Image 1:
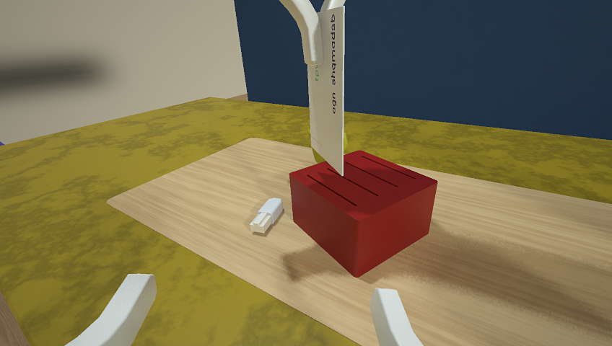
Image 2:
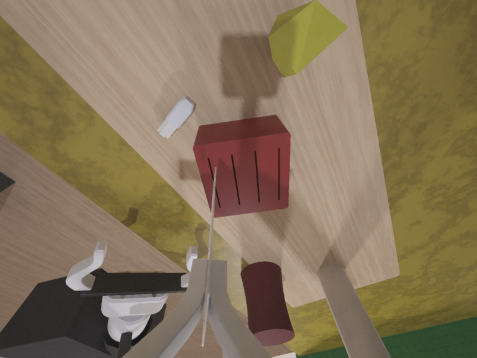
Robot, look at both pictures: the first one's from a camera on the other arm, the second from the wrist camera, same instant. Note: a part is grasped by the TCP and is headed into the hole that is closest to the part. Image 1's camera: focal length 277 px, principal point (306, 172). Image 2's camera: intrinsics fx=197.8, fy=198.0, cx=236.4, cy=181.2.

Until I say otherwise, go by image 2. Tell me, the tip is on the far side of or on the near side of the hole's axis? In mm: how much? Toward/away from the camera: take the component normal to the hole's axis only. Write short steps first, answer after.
Image 2: tip at (213, 196), hole at (214, 184)
Image 1: tip at (325, 159), hole at (329, 188)
Let g be the gap along the axis, d the offset away from image 2's camera, and s the offset to the right in image 2
s ≈ -0.8 mm
In image 2 it looks 9.1 mm out along the axis: 0.59 g + 0.81 d = 9.1
In image 1 it looks 19.5 mm out along the axis: 0.87 g - 0.45 d + 0.2 s = 19.5
Solving: g = 20.6 mm, d = -3.8 mm
=> Near side, 3.8 mm

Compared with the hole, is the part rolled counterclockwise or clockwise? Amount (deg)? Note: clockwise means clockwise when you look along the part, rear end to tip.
Clockwise, 15 degrees

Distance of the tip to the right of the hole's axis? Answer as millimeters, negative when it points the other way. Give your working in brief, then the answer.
Tip at (213, 196), hole at (214, 184)
Gap along the axis ≈ 20.7 mm
Pushed straight in, it lands at (214, 181)
Its miss has a component of 0.9 px left
Scale that way ≈ 1.15 px/mm
Offset = 0.9 / 1.15 = 0.8 mm
=> -0.8
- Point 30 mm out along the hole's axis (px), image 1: (328, 148)
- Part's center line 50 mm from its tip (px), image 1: (323, 81)
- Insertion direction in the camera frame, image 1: [0.05, 0.90, 0.44]
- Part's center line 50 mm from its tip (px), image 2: (209, 251)
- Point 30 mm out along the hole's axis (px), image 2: (213, 208)
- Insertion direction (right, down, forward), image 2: [-0.06, -0.58, 0.82]
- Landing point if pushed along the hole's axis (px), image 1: (325, 186)
